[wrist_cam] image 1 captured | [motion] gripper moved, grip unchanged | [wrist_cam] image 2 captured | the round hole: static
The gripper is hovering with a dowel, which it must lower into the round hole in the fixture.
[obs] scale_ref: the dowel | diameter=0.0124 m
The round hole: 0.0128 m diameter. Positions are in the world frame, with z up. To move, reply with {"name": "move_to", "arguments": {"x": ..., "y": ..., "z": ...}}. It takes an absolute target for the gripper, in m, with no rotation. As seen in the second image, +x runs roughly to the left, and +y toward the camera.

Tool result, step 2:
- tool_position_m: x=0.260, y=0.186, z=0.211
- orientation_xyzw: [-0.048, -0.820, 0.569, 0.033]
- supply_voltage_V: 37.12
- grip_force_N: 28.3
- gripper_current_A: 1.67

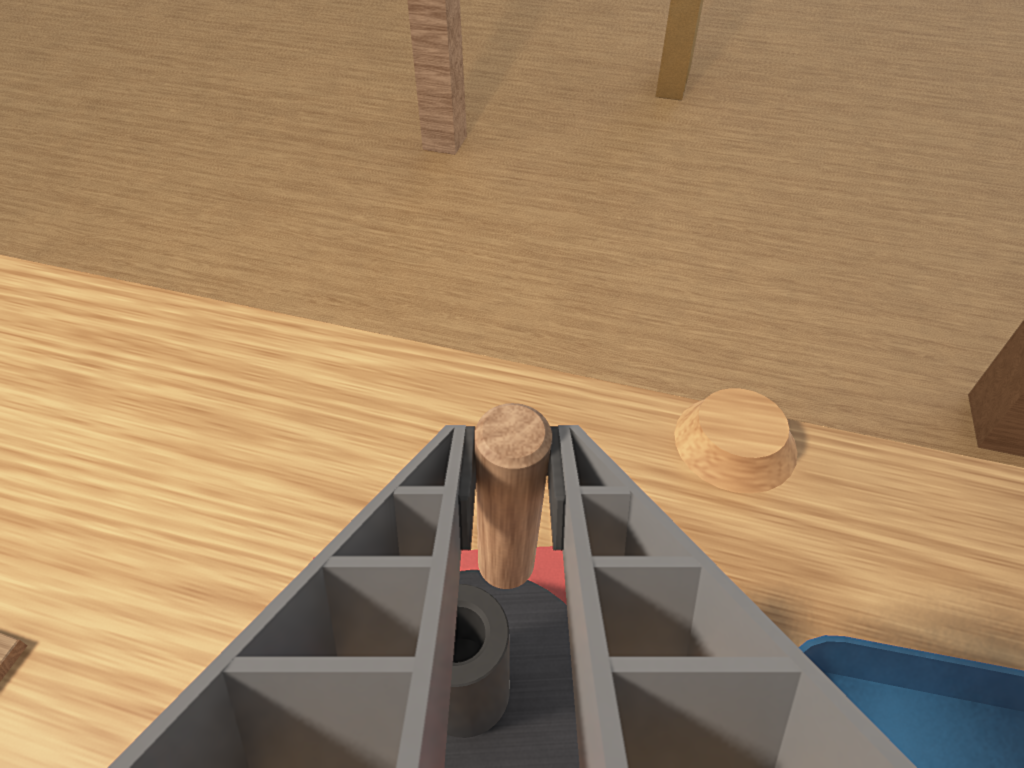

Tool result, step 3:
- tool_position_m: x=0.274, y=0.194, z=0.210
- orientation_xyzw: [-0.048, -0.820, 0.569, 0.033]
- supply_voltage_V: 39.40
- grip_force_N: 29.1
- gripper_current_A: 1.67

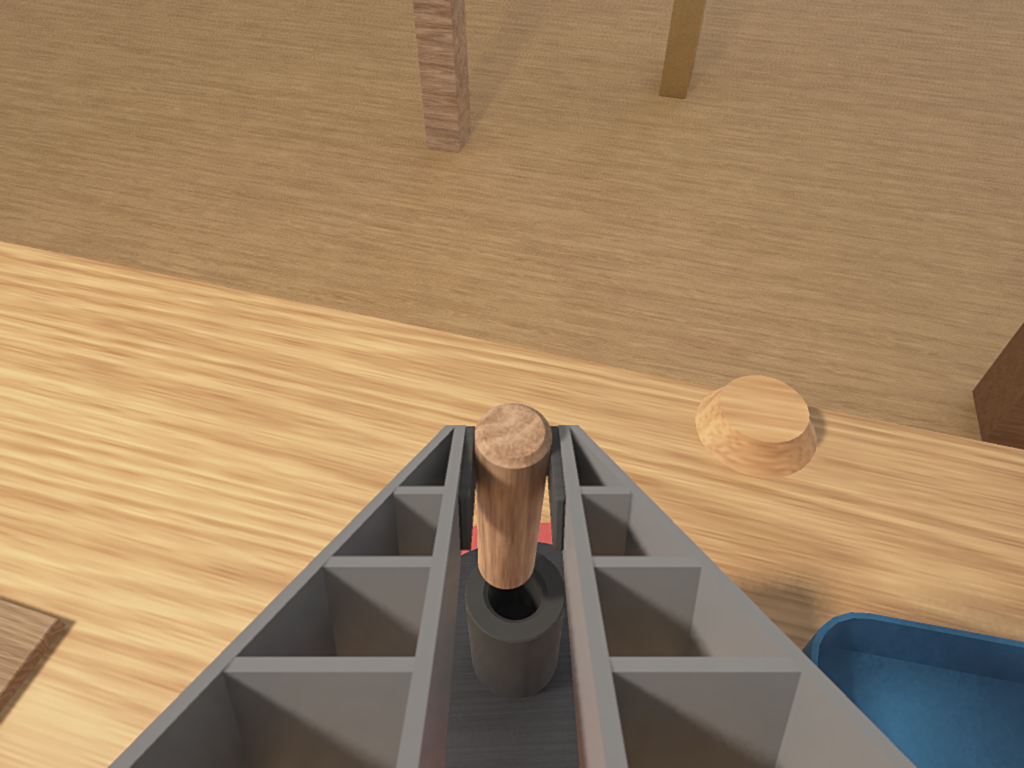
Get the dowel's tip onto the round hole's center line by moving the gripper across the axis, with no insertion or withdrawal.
{"name": "move_to", "arguments": {"x": 0.272, "y": 0.196, "z": 0.210}}

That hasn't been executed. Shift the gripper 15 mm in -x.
{"name": "move_to", "arguments": {"x": 0.259, "y": 0.194, "z": 0.210}}

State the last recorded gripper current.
1.67 A

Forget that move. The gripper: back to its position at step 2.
{"name": "move_to", "arguments": {"x": 0.260, "y": 0.186, "z": 0.211}}
